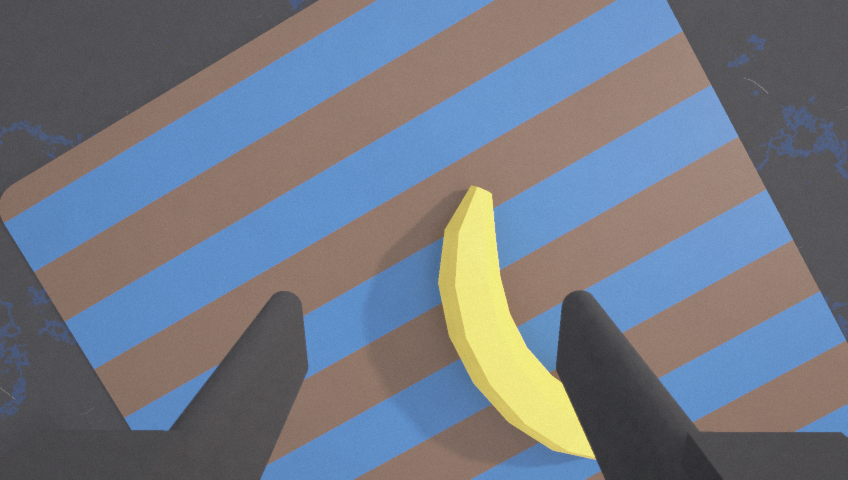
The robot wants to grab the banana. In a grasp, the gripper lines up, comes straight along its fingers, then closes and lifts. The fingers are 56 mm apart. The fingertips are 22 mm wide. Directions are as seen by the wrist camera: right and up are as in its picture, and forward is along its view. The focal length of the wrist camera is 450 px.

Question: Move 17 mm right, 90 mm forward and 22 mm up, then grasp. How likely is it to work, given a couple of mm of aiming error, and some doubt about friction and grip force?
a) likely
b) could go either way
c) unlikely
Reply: b

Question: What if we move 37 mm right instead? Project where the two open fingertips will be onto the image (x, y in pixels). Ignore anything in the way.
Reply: (470, 333) and (722, 333)

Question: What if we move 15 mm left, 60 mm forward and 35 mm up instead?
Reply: (308, 201) and (465, 200)

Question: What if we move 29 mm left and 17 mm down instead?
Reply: (177, 408) and (426, 409)

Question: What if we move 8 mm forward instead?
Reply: (315, 326) and (547, 326)

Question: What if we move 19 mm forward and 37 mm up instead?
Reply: (325, 181) and (535, 180)

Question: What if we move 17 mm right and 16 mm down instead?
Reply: (380, 405) and (630, 406)
